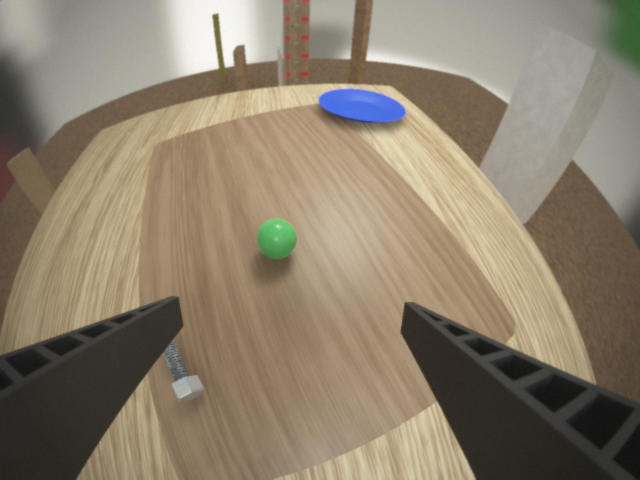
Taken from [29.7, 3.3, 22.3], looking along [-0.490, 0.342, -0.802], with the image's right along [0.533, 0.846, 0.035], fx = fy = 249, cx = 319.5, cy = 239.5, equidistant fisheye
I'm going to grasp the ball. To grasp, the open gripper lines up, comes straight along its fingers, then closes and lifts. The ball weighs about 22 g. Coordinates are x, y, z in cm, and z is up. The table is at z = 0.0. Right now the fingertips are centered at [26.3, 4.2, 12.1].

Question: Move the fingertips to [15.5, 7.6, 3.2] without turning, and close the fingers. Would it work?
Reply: No
